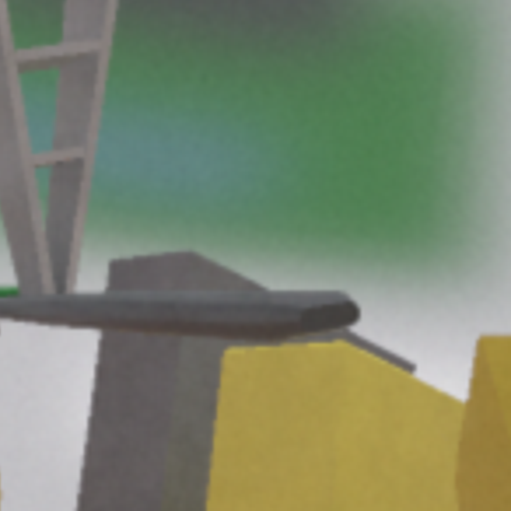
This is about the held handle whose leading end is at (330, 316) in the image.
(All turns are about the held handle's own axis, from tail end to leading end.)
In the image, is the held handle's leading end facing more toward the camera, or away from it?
toward
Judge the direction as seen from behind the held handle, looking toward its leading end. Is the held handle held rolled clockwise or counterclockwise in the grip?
counterclockwise
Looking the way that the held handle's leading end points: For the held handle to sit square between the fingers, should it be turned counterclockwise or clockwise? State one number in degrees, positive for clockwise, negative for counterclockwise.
+4
